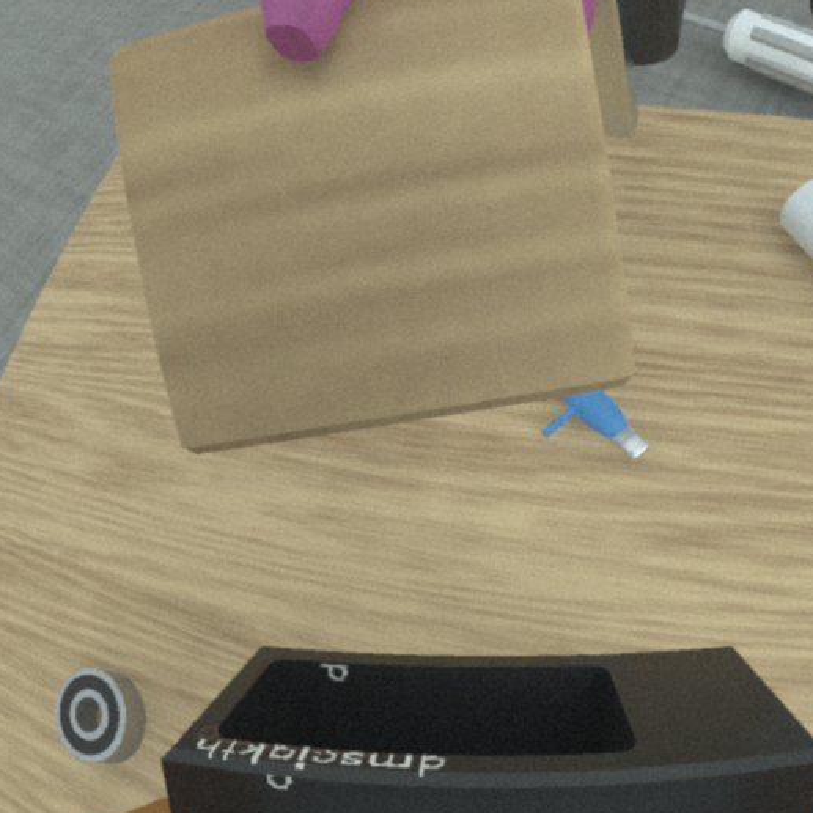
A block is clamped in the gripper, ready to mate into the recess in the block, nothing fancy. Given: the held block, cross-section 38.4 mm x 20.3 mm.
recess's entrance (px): (429, 705)
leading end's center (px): (408, 394)
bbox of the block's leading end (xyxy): [191, 343, 627, 455]
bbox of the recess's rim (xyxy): [210, 658, 640, 751]
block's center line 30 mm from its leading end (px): (353, 67)
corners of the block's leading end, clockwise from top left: (191, 455), (250, 399), (588, 343), (627, 386)
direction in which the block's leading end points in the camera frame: [0.15, 0.96, 0.23]
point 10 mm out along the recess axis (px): (426, 614)
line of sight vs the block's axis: 76°
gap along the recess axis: 31.6 mm
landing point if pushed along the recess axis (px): (415, 713)
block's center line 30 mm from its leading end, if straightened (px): (414, 83)

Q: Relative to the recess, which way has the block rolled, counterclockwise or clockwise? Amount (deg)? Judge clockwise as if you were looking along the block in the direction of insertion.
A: counterclockwise, 2°

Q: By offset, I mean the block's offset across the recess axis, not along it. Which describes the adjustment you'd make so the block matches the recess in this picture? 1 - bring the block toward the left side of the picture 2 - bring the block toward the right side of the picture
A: 2

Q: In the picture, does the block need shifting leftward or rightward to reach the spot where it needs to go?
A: It needs shifting rightward.

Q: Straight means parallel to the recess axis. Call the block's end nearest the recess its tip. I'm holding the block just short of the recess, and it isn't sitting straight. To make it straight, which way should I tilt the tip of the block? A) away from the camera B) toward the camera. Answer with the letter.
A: B

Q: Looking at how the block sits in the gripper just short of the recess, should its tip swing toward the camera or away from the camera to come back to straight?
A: Its tip should swing 13° toward the camera.

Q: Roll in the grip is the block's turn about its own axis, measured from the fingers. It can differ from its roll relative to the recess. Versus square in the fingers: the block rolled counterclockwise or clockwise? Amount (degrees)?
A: counterclockwise, 13°

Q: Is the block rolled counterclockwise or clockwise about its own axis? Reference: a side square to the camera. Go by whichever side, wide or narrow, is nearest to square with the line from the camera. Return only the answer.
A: clockwise

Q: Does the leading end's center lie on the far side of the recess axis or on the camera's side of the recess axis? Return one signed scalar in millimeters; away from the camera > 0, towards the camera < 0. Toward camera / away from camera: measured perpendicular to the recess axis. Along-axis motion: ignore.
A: -2.0

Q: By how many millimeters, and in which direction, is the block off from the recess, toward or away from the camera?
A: 2.0 mm toward the camera

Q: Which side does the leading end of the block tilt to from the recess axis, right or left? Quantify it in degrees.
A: right, 10°

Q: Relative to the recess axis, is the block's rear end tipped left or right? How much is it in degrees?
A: left, 10°
